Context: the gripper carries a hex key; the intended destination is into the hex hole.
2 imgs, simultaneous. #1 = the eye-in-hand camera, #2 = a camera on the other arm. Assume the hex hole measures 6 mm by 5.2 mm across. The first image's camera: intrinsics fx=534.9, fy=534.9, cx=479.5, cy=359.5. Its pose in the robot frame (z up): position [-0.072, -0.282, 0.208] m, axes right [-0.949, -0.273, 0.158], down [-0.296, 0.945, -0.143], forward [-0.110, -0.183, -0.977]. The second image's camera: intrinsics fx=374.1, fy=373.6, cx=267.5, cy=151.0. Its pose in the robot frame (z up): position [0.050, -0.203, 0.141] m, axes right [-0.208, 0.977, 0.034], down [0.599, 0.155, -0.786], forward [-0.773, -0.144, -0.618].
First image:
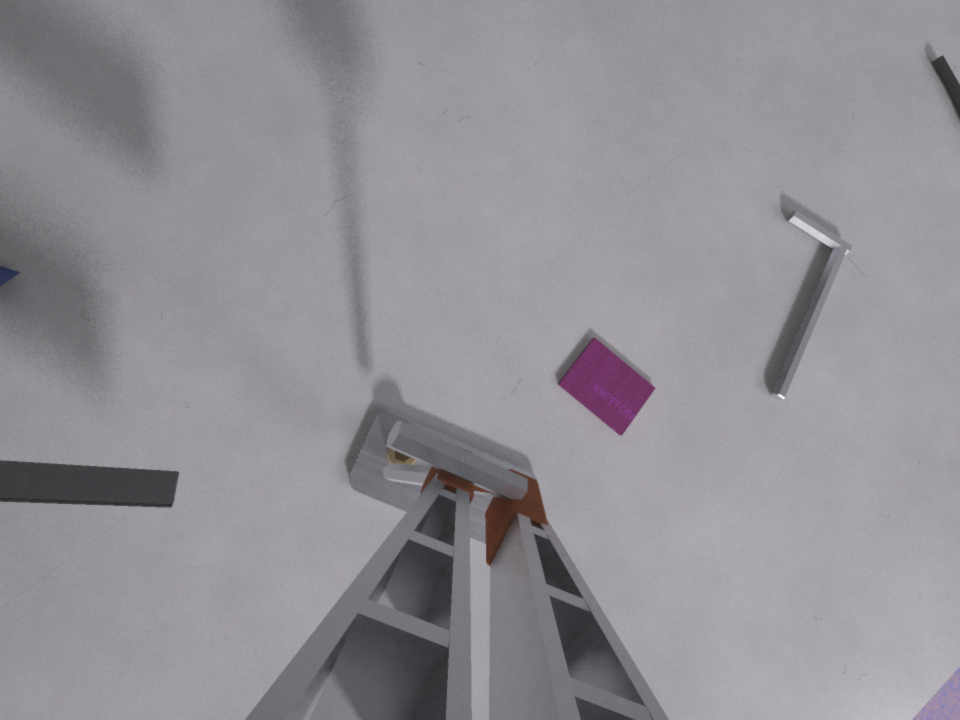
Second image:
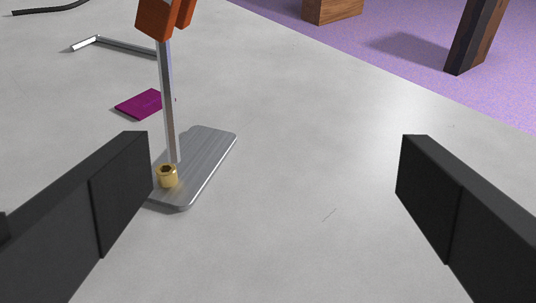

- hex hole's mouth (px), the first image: (402, 453)
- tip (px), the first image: (390, 471)
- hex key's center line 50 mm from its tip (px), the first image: (454, 479)
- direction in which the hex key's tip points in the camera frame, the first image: [-0.46, 0.15, 0.87]
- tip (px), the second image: (174, 162)
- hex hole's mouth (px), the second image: (165, 168)
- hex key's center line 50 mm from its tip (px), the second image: (163, 53)
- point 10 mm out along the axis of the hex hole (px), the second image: (162, 152)
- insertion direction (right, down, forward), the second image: [-0.03, 0.79, 0.62]
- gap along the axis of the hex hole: 7 mm
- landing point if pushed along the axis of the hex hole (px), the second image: (176, 173)
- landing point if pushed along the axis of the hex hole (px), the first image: (390, 470)
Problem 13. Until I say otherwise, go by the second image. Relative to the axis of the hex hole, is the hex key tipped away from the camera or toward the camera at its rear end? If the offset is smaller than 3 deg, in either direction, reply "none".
away
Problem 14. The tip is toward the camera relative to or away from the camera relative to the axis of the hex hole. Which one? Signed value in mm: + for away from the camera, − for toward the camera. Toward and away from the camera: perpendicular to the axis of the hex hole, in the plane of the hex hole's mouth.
-5
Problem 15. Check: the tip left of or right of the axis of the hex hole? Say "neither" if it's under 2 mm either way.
right
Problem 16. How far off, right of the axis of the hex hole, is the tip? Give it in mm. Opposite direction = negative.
5
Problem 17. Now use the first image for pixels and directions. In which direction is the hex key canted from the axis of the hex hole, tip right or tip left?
left
